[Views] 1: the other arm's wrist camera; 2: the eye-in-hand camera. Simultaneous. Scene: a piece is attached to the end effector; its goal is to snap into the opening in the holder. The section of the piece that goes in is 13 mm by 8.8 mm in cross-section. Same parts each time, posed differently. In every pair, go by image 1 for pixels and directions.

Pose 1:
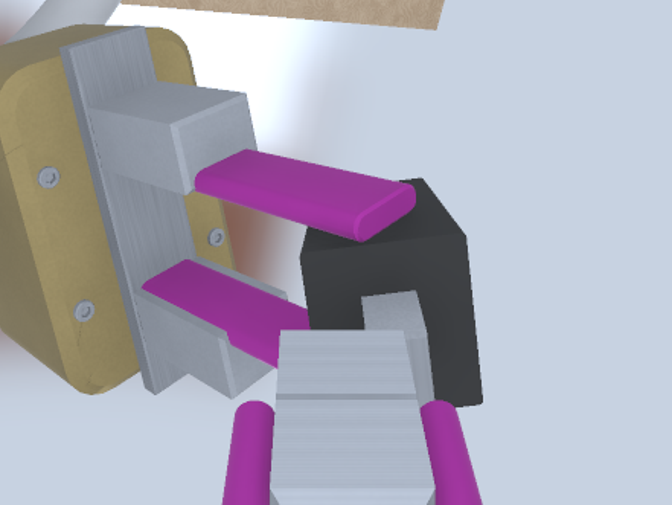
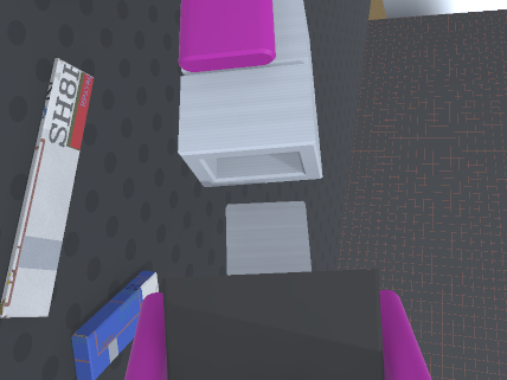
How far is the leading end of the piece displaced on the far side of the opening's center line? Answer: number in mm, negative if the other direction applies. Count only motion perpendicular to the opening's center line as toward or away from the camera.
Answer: +1.4
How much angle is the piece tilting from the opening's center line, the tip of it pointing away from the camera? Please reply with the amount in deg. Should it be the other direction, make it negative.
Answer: -1
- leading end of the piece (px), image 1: (402, 379)
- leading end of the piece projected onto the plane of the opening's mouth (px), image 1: (405, 398)

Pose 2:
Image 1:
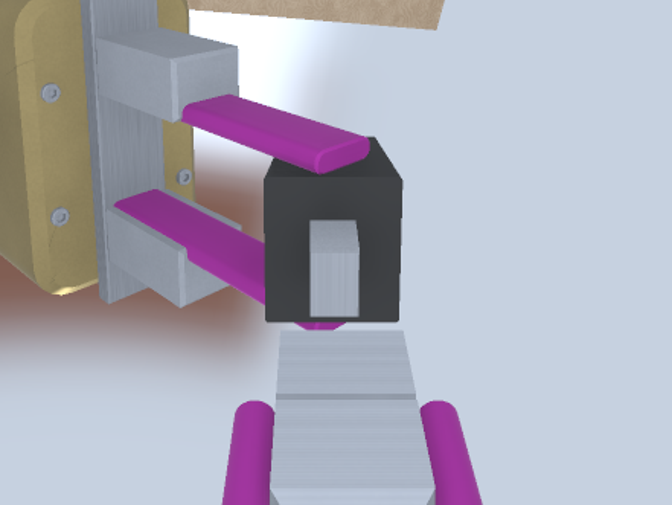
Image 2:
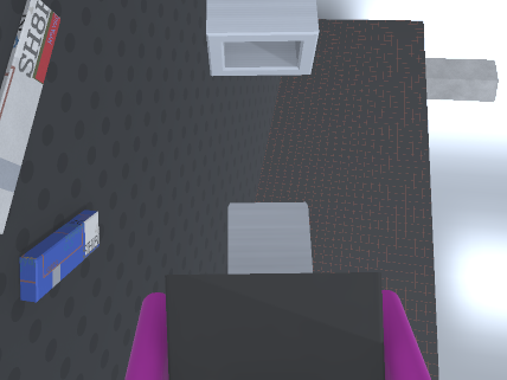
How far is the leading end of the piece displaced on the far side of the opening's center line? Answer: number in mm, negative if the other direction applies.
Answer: 0.0
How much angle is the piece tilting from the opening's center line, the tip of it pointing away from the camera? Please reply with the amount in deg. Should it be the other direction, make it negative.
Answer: 0
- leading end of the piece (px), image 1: (334, 285)
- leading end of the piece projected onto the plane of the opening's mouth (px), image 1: (341, 396)

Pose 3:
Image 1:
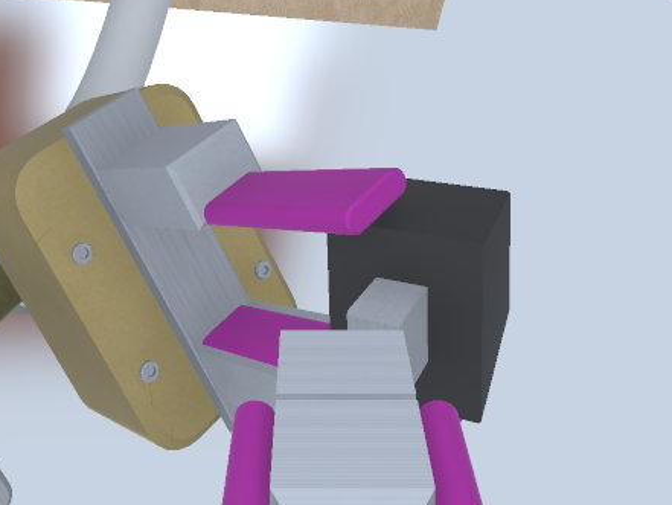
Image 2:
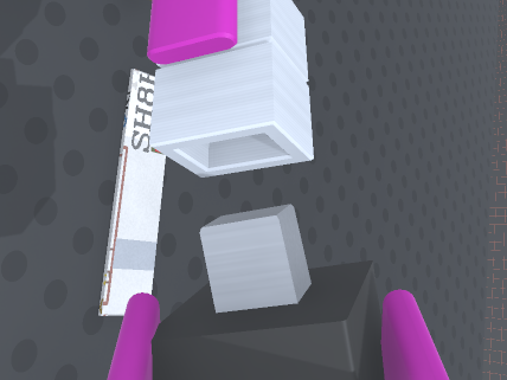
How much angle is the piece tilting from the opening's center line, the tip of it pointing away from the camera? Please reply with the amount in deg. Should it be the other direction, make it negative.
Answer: -4
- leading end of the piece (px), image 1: (373, 359)
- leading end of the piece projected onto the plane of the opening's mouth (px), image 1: (378, 395)
